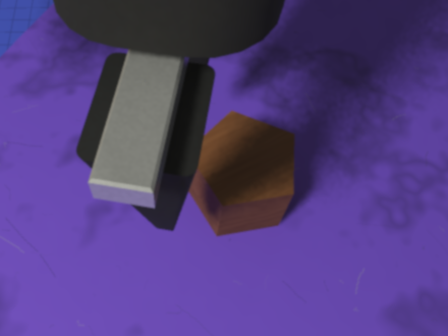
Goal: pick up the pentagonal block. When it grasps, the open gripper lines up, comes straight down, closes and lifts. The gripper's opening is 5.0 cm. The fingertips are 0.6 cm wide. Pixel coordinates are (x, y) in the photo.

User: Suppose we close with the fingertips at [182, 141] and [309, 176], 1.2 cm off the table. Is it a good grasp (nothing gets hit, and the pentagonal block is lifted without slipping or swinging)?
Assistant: Yes
